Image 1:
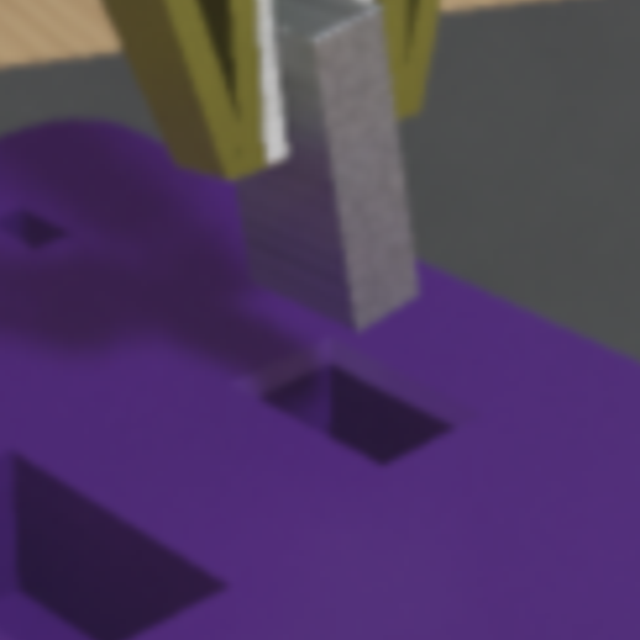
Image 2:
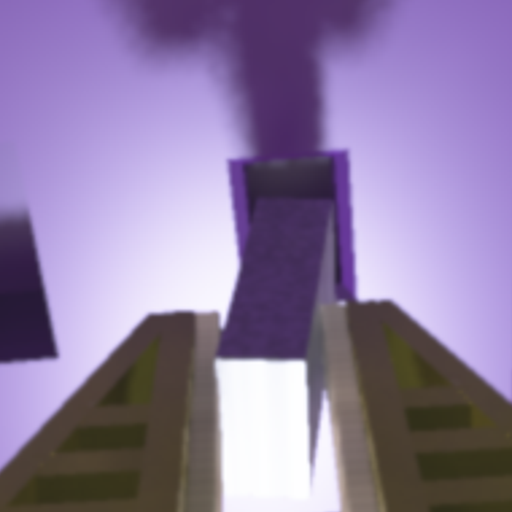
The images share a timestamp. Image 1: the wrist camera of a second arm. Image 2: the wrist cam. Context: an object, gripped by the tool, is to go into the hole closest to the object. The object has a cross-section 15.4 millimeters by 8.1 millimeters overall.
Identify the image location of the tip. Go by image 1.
[334, 288]
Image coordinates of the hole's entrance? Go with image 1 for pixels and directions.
[355, 398]
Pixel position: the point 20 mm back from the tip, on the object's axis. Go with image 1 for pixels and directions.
[305, 104]
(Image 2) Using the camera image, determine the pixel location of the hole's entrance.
[294, 232]
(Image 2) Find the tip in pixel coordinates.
[297, 260]
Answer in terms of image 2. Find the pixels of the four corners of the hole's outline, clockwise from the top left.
[242, 170], [335, 162], [343, 290], [256, 298]
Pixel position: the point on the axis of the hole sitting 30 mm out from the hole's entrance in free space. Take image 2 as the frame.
[310, 394]
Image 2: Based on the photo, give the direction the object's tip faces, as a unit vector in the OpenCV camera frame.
[0.09, -0.48, 0.87]
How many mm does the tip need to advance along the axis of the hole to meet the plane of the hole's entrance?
10.8 mm
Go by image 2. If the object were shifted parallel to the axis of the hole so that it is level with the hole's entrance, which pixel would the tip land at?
[292, 209]
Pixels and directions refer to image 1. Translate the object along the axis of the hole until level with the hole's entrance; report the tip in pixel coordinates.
[332, 386]
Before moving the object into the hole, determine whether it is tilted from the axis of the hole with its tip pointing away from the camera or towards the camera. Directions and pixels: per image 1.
away
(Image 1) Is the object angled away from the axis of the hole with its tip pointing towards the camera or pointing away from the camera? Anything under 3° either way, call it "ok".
away
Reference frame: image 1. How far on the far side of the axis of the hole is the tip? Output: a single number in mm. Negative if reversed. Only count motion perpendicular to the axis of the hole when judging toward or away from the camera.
2.3
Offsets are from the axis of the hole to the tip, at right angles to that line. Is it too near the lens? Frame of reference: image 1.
No
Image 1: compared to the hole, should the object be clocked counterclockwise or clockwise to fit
counterclockwise
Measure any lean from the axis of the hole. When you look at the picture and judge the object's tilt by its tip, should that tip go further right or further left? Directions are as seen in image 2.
The tip should go further left.
